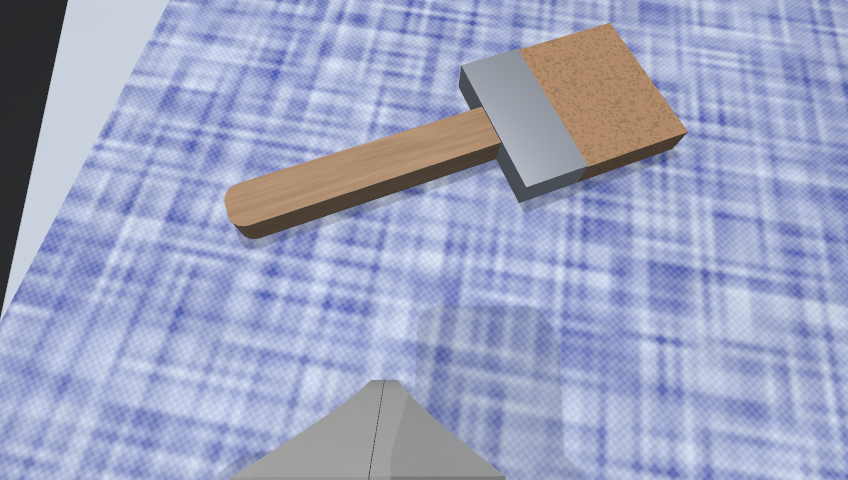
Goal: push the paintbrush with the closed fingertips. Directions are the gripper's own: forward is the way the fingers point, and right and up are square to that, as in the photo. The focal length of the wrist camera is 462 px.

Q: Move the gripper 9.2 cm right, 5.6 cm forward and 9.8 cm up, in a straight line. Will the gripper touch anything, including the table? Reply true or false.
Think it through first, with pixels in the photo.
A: Path of the gripper's tip: [384, 384] to [637, 68]
Height above the table: 0.6 cm to 2.9 cm
Nothing is in the way.
Answer: false
